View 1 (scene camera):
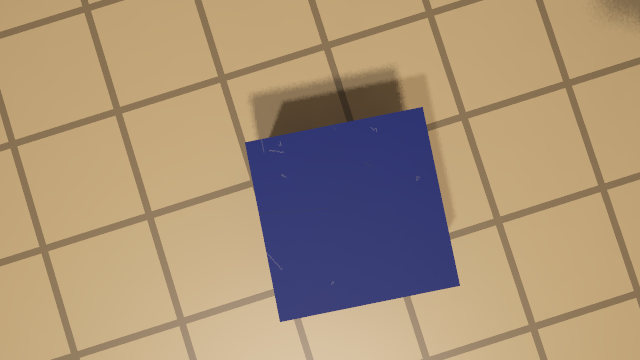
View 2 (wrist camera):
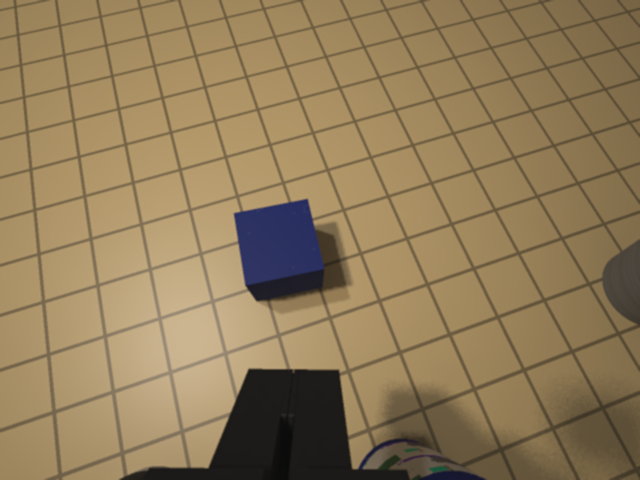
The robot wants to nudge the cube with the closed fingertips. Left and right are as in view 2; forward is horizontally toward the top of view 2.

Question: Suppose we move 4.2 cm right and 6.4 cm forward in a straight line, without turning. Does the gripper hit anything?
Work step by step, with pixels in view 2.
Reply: Path of the gripper's tip: [293, 398] to [399, 232]
Height above the table: 15.4 cm to 15.4 cm
Nothing is in the way.
Answer: No.
